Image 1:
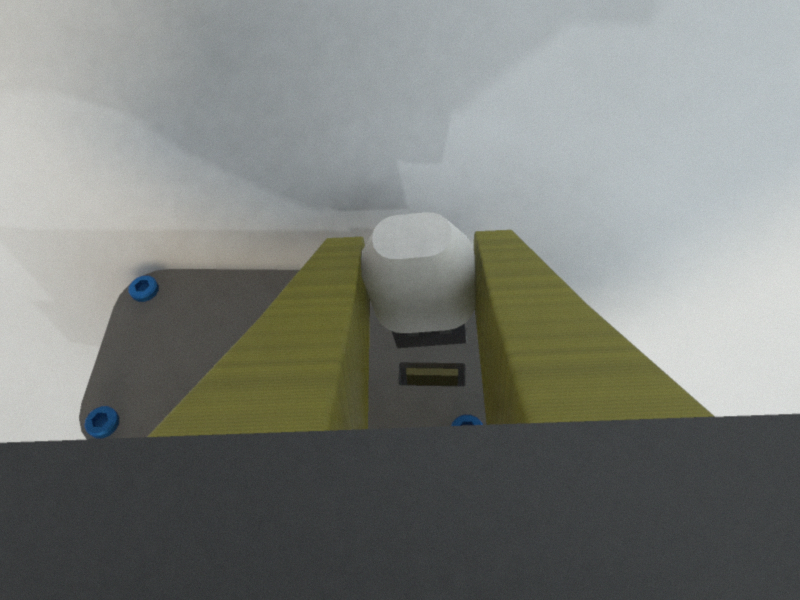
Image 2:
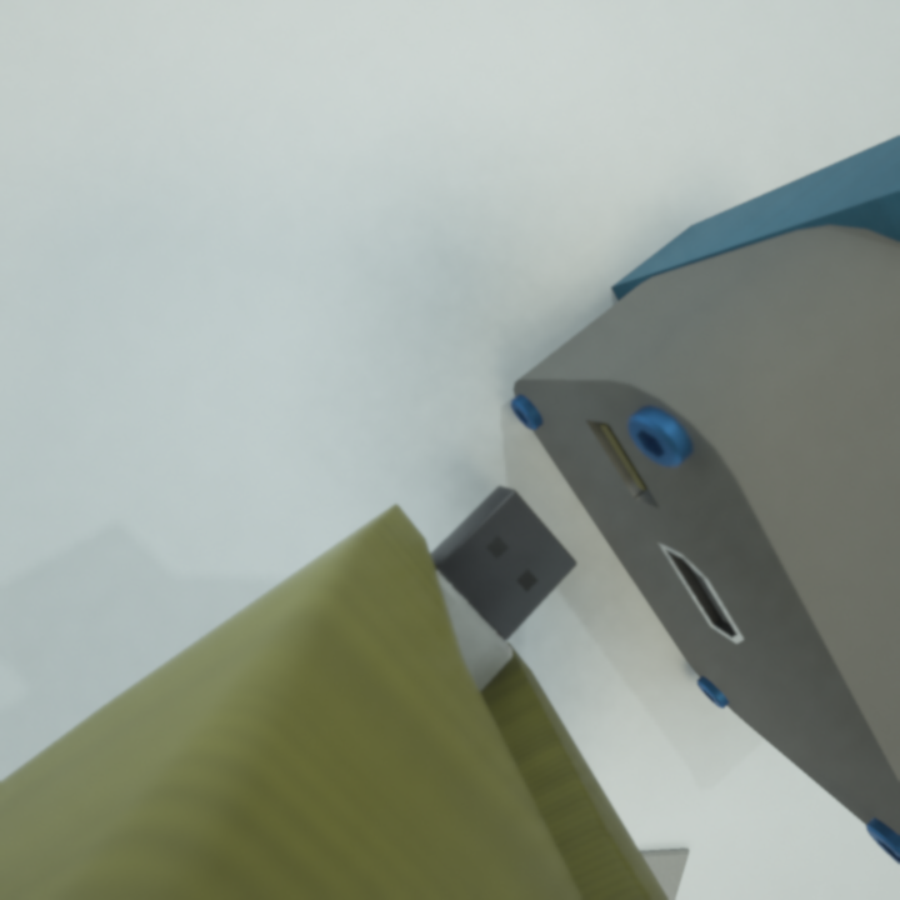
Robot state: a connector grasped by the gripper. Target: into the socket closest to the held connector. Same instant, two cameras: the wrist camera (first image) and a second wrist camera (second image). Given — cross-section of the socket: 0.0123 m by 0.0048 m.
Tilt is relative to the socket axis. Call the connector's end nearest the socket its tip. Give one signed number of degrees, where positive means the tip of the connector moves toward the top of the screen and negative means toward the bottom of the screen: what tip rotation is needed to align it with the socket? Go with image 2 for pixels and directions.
-6
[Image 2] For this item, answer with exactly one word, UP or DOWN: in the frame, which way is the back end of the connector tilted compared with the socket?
DOWN
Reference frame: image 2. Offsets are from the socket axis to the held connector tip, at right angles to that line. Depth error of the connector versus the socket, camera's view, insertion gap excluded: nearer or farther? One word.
farther
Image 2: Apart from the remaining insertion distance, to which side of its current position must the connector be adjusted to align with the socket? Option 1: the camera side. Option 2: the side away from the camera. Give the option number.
1
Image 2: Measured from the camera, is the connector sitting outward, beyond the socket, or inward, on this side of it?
Outward
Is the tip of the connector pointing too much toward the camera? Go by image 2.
No
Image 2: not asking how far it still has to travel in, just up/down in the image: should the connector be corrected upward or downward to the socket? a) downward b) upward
a
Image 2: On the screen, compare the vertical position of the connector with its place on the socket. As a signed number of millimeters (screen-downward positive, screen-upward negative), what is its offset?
-0.8 mm
